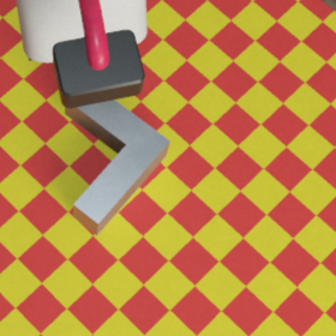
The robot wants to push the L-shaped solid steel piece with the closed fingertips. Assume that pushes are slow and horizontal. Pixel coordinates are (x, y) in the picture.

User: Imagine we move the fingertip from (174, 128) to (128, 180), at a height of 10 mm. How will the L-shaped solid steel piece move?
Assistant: It slides, and turns clockwise by about 35° (seen from above).
